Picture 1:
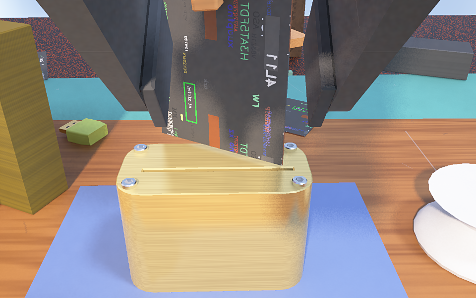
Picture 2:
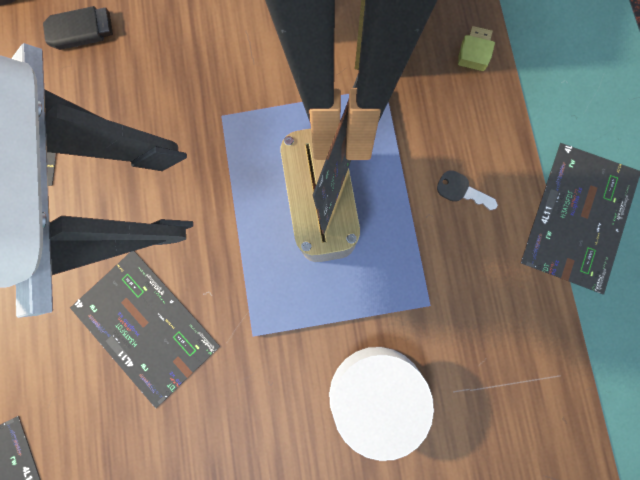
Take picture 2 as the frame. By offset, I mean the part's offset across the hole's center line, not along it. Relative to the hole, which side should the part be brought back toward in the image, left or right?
Left
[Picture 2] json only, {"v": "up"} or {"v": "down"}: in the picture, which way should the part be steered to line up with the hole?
{"v": "down"}
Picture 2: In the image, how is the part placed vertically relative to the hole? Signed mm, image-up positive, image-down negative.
+2.2 mm
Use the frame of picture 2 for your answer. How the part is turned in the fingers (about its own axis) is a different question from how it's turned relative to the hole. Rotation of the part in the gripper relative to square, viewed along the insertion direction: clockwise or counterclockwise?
Clockwise
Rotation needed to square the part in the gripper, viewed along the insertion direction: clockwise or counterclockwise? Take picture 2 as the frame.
Counterclockwise
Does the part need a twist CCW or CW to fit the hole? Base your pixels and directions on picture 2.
It needs a 30° twist CCW.
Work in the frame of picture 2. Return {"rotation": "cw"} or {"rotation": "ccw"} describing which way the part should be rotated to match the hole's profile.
{"rotation": "ccw"}
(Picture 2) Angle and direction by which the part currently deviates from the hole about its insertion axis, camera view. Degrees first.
30° clockwise
